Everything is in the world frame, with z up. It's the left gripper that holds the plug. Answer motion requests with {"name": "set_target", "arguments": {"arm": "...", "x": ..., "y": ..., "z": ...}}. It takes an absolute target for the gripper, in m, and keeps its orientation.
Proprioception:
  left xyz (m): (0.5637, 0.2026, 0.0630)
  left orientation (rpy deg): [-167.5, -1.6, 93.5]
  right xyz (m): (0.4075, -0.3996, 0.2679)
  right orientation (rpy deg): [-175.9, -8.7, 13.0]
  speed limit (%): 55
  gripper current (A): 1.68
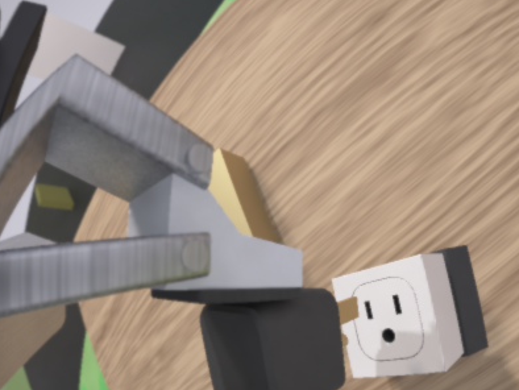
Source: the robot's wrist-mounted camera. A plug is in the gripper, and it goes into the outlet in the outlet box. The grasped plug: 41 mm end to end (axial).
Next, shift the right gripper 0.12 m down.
{"name": "set_target", "arguments": {"arm": "right", "x": 0.4075, "y": -0.3996, "z": 0.1479}}
